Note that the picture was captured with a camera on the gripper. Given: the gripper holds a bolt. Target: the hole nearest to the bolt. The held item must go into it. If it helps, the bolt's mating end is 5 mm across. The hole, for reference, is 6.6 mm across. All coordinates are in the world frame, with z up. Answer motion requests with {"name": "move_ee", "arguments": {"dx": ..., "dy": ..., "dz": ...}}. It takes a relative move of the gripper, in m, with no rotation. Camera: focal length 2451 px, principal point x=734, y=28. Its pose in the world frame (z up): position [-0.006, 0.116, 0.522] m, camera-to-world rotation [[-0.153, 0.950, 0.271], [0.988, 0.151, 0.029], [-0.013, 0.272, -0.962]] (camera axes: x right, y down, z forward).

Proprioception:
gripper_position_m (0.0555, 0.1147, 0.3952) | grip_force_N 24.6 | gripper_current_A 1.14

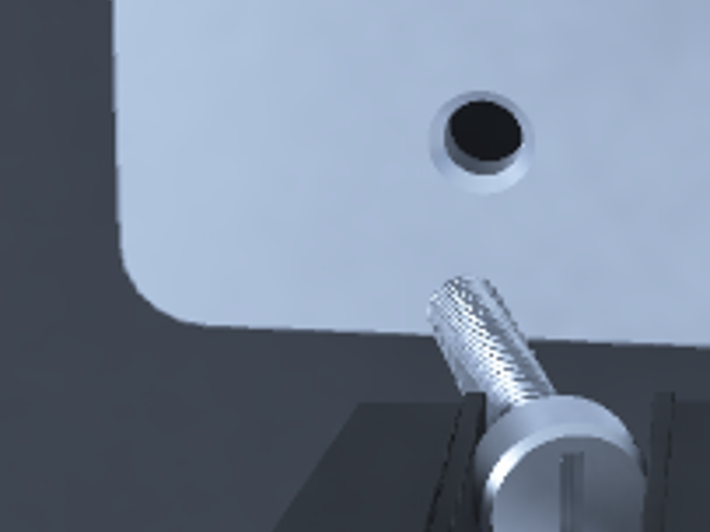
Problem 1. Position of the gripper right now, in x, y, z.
(0.0555, 0.1147, 0.3952)
